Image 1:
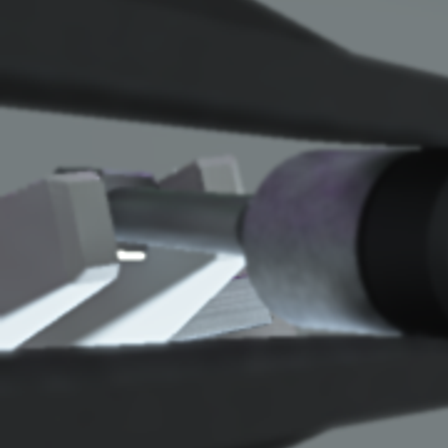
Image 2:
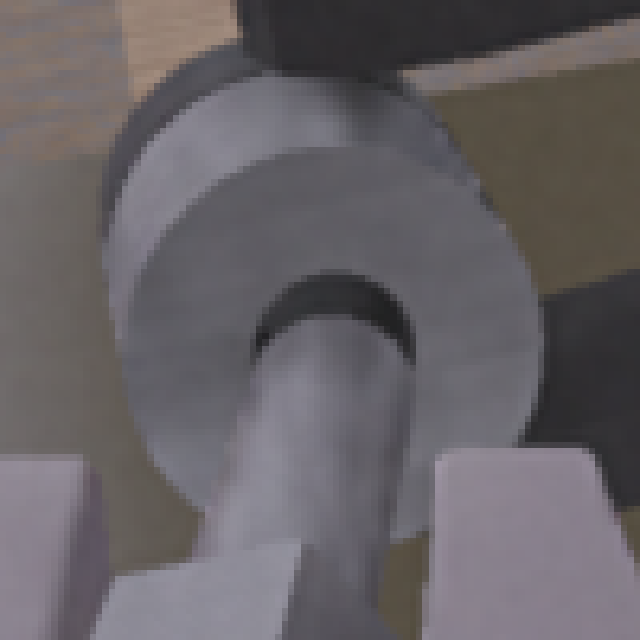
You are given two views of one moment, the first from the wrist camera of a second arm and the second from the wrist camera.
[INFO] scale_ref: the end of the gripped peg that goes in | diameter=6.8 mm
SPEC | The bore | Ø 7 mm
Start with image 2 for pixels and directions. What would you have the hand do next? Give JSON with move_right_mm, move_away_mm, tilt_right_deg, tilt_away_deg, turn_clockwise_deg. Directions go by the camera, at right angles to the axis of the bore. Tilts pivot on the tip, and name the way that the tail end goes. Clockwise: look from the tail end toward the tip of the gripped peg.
{"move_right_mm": 0.7, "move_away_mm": 1.1, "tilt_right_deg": 9, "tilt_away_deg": 3, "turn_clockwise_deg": 0}
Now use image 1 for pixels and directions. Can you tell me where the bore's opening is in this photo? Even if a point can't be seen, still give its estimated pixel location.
[320, 238]
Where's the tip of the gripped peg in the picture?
[266, 227]
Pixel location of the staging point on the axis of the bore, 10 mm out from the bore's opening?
[259, 236]
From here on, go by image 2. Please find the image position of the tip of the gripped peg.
[332, 396]
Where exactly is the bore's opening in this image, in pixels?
[334, 351]
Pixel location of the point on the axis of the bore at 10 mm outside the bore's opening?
[357, 414]
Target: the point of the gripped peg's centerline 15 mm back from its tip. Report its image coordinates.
[304, 505]
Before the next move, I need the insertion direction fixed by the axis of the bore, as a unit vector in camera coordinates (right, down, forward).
[-0.15, -0.23, 0.96]
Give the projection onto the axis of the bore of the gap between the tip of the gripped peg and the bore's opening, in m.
0.0100
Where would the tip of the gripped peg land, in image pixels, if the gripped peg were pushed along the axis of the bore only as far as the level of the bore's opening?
[310, 334]
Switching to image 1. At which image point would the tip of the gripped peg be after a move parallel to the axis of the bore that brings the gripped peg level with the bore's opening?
[328, 228]
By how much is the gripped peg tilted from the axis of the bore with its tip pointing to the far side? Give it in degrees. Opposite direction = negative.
-9
